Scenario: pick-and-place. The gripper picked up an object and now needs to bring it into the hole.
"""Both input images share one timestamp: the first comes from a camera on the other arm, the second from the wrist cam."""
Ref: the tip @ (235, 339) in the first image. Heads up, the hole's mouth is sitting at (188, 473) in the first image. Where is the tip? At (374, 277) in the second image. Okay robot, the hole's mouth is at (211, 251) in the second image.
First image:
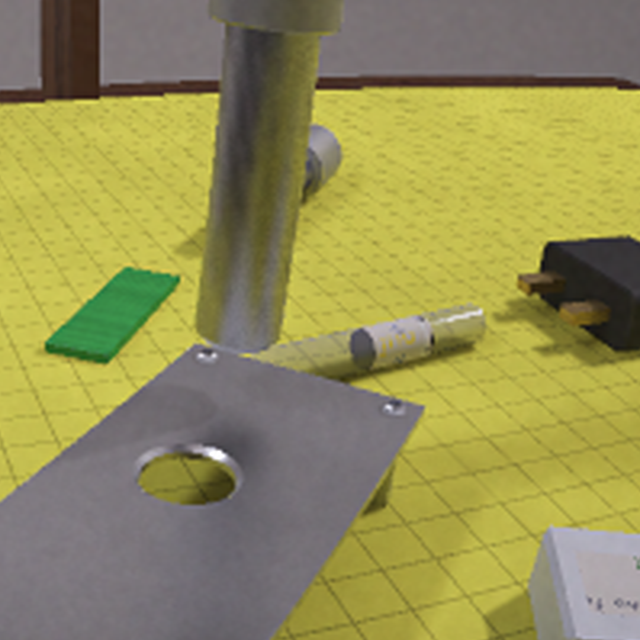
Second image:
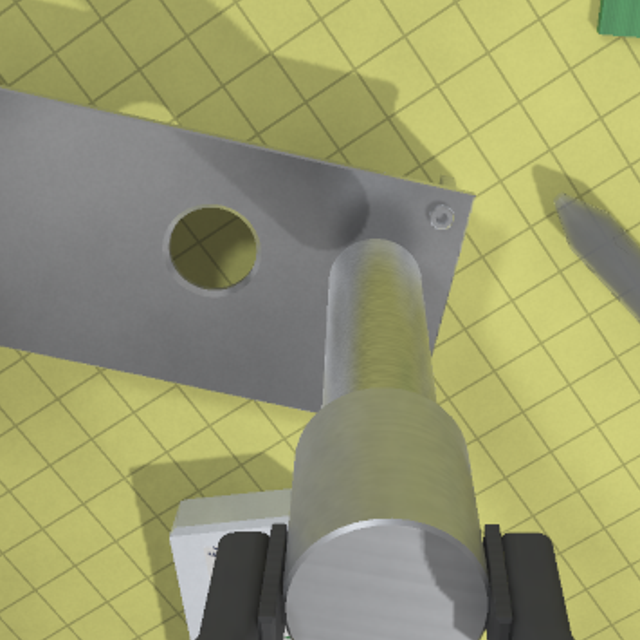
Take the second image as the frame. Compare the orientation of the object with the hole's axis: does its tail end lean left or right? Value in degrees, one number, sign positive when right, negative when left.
+2.1
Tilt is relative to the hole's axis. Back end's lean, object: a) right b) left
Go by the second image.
a
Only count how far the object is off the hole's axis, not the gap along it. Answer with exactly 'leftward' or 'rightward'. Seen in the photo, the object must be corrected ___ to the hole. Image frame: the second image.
leftward
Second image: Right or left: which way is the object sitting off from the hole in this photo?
right
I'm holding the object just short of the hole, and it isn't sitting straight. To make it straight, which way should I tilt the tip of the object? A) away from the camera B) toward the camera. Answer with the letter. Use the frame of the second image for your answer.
A
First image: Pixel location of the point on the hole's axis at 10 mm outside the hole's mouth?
(191, 424)
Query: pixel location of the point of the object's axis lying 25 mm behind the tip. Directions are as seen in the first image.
(252, 218)
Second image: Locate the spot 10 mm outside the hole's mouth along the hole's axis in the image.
(204, 269)
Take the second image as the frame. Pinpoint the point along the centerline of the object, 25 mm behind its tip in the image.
(377, 338)
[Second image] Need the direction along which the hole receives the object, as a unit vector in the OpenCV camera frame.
[0.00, -0.32, 0.95]
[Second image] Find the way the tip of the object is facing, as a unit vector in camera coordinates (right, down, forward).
[-0.03, -0.38, 0.93]
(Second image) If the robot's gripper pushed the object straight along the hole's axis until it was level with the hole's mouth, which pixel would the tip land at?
(375, 256)
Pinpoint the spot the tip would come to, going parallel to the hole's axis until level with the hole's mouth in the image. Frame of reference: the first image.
(231, 391)
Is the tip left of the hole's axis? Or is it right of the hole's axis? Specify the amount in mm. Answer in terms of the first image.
6.9 mm right
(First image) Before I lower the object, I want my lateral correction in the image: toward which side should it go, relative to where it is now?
The left.
